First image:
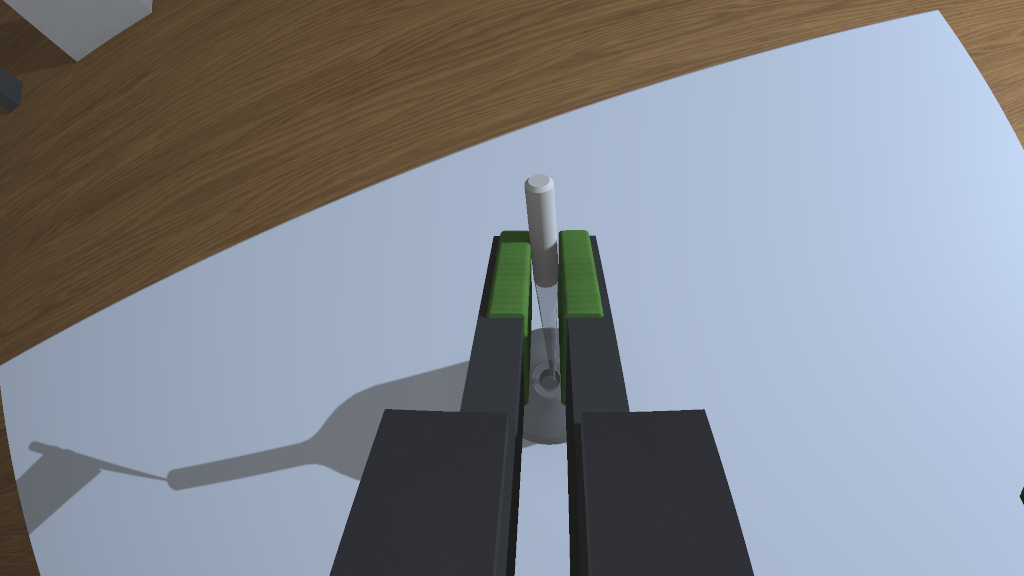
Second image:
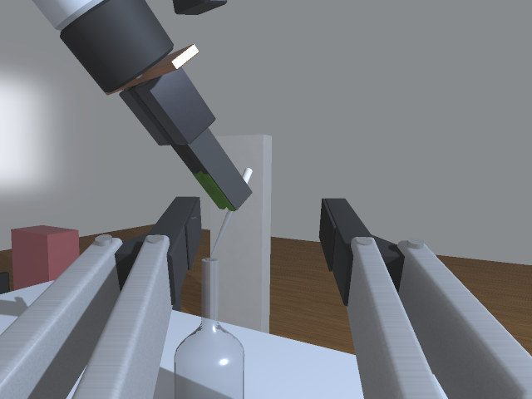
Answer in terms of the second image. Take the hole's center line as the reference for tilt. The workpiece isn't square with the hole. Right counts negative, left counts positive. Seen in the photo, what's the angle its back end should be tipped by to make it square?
23.6°
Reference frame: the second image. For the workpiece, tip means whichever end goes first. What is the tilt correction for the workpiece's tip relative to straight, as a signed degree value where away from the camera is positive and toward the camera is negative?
+19.1°
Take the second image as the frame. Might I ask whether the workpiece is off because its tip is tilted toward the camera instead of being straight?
Yes
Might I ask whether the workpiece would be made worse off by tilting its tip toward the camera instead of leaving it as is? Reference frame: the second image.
Yes
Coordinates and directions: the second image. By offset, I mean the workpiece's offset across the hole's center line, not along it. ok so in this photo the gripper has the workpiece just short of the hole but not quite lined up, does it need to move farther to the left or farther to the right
farther to the left
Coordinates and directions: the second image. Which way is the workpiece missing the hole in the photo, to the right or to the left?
It's missing it to the right.
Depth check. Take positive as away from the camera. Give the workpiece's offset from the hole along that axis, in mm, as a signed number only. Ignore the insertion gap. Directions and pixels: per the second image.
-1.0
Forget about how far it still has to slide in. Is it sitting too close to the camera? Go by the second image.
Yes
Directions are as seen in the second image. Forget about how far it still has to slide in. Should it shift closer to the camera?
No
